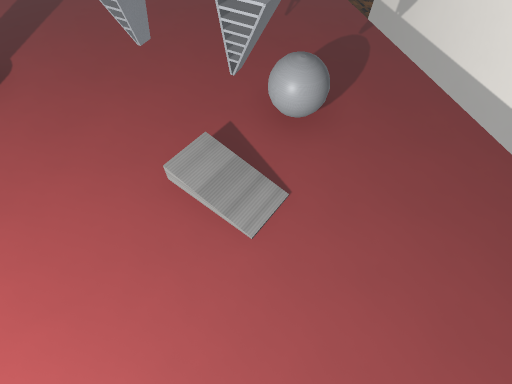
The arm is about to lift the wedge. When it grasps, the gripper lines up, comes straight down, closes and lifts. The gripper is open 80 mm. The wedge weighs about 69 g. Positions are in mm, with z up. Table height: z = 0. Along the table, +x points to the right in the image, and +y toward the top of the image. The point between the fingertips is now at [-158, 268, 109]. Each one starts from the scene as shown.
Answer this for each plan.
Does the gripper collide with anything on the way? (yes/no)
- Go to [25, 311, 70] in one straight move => no
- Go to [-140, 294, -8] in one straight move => yes
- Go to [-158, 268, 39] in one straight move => no
